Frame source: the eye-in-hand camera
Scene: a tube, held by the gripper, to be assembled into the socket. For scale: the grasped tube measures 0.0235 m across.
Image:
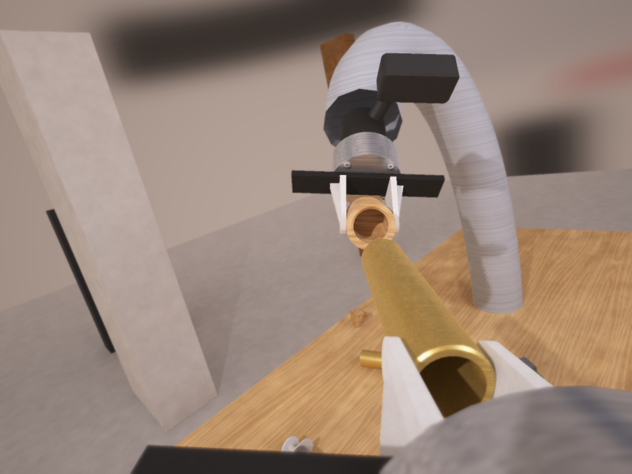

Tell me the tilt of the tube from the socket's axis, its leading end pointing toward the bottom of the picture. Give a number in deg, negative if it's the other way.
0
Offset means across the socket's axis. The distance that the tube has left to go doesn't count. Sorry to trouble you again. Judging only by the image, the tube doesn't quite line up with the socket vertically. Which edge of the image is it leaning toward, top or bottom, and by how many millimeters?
Bottom, 6.9 mm
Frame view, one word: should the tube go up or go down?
up
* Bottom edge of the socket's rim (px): (370, 243)
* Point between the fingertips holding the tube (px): (434, 350)
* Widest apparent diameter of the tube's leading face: 42 px
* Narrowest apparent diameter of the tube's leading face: 39 px
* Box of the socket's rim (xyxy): [353, 209, 388, 243]
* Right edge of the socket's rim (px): (388, 226)
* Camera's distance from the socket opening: 24.9 cm
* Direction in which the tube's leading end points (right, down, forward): [0.03, -0.24, 0.97]
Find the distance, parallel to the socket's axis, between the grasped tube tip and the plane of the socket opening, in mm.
Unclear from nearly end-on: probably 41 to 67 mm. A look from the side would help.
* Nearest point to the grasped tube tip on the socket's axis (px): (383, 247)
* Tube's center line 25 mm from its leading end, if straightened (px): (390, 274)
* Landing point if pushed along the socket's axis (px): (370, 236)
